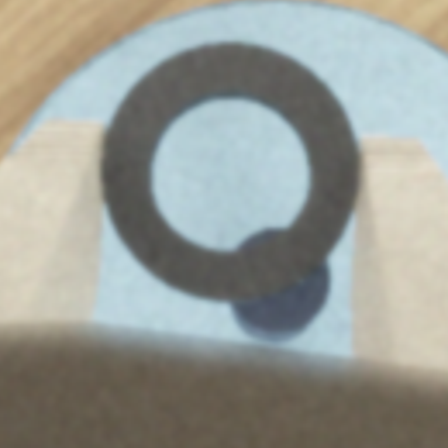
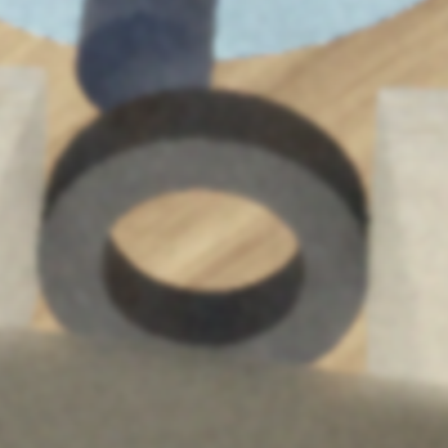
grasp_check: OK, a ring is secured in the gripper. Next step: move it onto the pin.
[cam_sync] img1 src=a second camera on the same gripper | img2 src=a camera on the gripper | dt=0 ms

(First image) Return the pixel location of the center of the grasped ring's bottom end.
[230, 176]
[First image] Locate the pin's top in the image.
[278, 279]
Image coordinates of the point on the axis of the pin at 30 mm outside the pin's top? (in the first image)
[285, 250]
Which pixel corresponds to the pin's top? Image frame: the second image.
[143, 70]
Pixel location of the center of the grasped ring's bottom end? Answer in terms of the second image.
[206, 213]
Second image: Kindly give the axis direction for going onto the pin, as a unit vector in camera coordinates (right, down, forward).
[0.07, -0.62, 0.78]
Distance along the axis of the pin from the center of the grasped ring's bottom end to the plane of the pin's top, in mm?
3.0 mm
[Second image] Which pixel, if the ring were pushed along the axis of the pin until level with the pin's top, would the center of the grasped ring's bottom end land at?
[209, 173]
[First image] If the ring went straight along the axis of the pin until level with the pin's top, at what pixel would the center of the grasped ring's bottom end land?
[230, 181]
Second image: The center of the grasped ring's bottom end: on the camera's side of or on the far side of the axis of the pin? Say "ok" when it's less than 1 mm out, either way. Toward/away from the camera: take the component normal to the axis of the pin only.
Far side
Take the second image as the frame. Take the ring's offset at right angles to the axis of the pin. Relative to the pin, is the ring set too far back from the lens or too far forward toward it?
Too far back from the lens, 5.9 mm.
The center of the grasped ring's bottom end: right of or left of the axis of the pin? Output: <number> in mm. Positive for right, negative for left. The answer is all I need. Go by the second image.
3.5
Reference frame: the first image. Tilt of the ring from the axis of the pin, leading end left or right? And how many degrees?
0°
